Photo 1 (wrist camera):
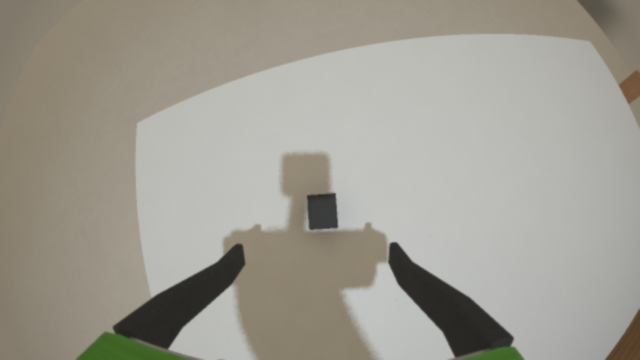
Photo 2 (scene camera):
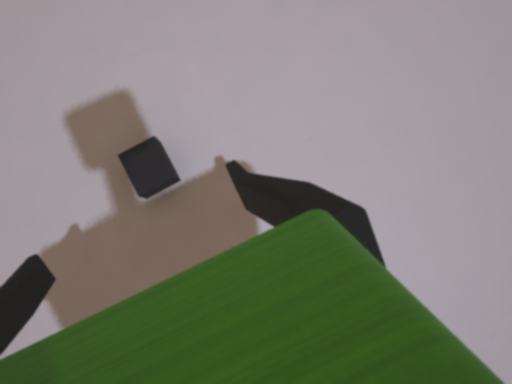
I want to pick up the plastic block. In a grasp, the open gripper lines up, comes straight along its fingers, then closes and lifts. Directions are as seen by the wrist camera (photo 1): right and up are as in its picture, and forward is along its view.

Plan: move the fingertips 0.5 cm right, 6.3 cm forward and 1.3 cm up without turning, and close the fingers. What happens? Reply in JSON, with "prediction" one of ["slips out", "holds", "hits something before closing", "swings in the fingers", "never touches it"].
{"prediction": "holds"}

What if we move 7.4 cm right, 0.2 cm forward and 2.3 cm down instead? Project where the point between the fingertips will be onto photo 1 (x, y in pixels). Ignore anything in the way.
(428, 284)

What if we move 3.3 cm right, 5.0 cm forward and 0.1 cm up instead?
(358, 235)
